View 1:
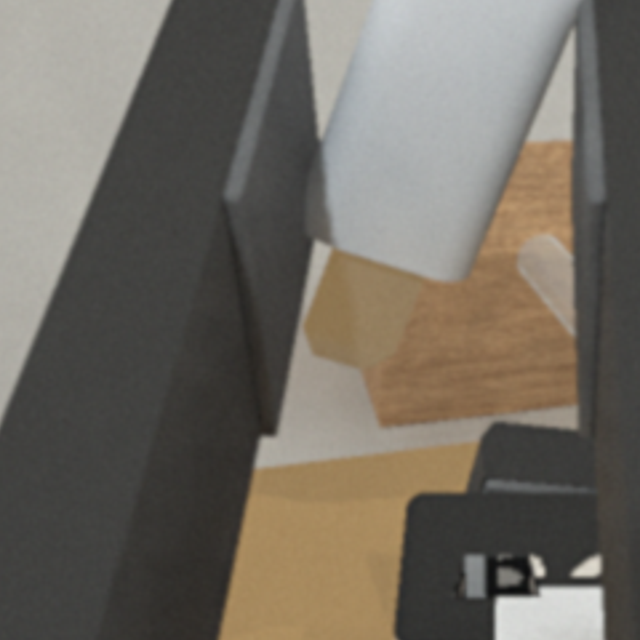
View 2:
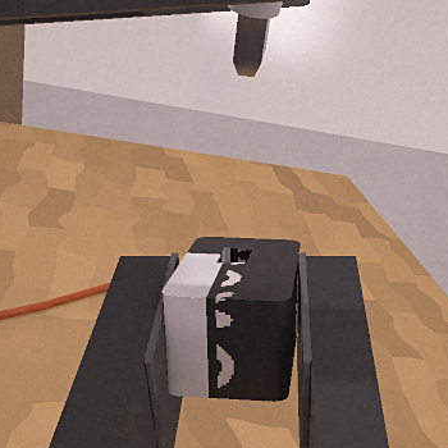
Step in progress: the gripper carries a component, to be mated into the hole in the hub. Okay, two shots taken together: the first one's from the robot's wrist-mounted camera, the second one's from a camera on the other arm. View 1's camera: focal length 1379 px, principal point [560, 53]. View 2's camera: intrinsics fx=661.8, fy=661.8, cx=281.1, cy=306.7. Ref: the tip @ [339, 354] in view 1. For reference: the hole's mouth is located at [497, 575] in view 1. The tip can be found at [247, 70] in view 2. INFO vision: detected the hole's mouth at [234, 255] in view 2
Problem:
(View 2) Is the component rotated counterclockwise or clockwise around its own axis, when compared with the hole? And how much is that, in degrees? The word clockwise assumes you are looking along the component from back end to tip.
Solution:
0°
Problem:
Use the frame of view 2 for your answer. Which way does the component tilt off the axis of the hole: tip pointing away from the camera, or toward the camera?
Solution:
away
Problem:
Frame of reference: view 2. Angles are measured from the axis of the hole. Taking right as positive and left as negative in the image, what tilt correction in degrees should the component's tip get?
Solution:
7°
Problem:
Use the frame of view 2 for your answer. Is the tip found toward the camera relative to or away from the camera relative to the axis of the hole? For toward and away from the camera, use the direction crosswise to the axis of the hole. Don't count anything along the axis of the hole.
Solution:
away
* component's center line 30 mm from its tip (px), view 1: [456, 55]
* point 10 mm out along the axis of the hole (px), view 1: [496, 505]
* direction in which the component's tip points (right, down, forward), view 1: [-0.37, 0.88, 0.31]
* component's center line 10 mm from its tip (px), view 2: [255, 11]
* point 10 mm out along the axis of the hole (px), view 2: [234, 196]
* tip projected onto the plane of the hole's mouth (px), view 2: [248, 231]
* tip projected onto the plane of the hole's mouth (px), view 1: [358, 571]
